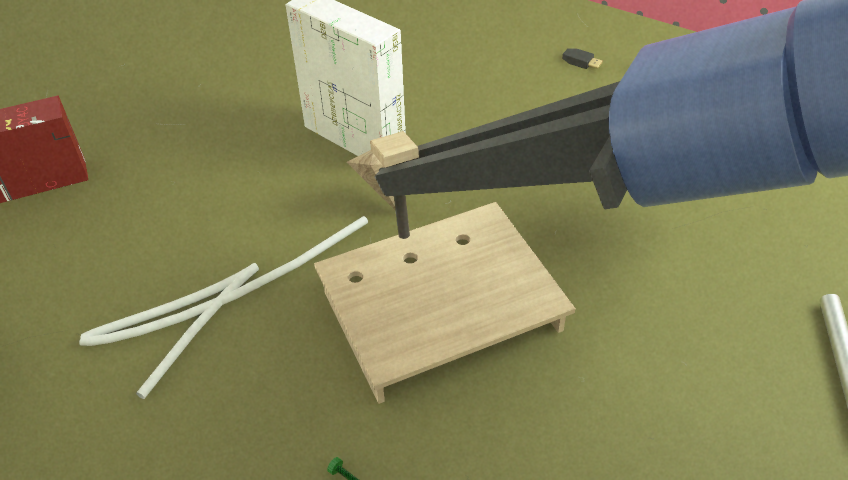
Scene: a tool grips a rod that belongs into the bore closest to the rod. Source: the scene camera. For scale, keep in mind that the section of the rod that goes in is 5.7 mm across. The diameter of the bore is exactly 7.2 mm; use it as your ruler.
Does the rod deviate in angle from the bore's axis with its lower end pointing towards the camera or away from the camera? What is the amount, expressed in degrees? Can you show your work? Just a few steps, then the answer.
If it were straight, the rod would be seen about 44° from end-on
It's seen about 53° from end-on
Its upper end leans 53 - 44 = 9° away from the camera, so its lower end points towards the camera
Answer: towards, 9°

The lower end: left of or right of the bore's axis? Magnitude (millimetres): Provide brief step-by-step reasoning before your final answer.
Lower end at (404,236), bore at (410,257)
Gap along the axis ≈ 11.1 mm
Pushed straight in, it lands at (405,251)
Its miss has a component of 4.6 px left
Scale that way ≈ 2.03 px/mm
Offset = 4.6 / 2.03 = 2.3 mm
Answer: left, 2.3 mm

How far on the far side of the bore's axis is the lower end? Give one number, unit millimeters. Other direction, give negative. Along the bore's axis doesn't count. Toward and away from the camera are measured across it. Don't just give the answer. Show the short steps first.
Lower end at (404,236), bore at (410,257)
Gap along the axis ≈ 11.1 mm
Pushed straight in, it lands at (405,251)
Its miss has a component of 6.2 px away from the camera
Scale that way ≈ 1.49 px/mm
Offset = 6.2 / 1.49 = 4.2 mm
Answer: 4.2

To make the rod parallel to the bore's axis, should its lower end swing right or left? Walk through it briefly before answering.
Lower end at (404,236)
50 mm back along its center line: (394,147)
If it were straight, that would be at (399,158)
The difference has a component of 5.3 px left
At about 2.24 px/mm, that's 5.3 / 2.24 = 2.4 mm
Its upper end leans asin(2.4 / 50) = 3° that way, so its lower end points right
Answer: left

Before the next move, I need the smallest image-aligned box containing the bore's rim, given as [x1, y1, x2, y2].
[402, 252, 417, 263]

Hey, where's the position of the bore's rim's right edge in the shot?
(417,257)

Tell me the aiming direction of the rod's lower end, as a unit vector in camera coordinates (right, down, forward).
[0.08, 0.80, 0.60]

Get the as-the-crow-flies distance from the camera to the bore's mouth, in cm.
41.3 cm
